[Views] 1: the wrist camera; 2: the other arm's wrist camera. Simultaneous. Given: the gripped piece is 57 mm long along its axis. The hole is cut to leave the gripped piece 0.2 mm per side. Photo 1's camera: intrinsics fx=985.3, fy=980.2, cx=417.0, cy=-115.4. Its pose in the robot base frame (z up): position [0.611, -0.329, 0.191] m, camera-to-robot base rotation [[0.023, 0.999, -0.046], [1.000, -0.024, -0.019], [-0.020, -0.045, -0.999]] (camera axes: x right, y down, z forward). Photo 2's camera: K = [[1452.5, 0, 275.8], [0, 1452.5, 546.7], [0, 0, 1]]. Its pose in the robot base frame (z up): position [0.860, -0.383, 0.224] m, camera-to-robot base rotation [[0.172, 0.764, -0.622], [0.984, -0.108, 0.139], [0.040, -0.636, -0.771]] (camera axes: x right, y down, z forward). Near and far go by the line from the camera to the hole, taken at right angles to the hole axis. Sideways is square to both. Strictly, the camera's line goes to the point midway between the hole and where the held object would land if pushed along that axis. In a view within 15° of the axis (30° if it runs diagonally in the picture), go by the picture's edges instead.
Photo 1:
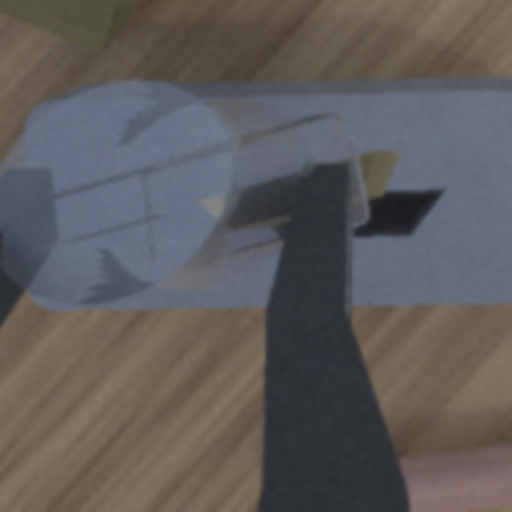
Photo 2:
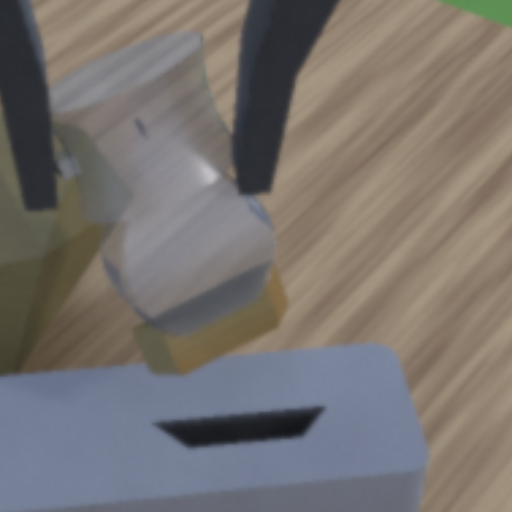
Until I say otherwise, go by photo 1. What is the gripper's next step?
Swing the gripped piece's back end 22 degrees right and 8 degrees farther from the camera, pivoting on its tip. Roll it 15 degrees clockwise, as seen from its back end. Shift the gripped piece 5.0 mm right and 6.0 mm farther from the camera. Then guide it straight in.
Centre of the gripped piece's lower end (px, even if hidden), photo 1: (320, 195)
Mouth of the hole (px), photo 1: (344, 214)
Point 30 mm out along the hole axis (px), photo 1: (325, 274)
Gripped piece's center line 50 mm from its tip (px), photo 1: (139, 190)
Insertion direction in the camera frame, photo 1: [0.02, 0.05, 1.00]
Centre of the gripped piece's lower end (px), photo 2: (226, 346)
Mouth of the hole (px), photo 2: (243, 428)
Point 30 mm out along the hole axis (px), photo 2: (246, 313)
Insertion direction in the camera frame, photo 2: [-0.04, 0.64, 0.77]
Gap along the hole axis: 15.3 mm
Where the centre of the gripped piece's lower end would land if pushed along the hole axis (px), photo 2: (225, 403)
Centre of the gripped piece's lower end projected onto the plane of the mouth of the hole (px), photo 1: (330, 171)
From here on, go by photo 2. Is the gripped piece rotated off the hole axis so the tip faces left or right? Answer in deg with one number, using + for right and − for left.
20
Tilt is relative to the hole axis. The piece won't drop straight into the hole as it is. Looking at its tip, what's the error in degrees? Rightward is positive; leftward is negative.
+20°
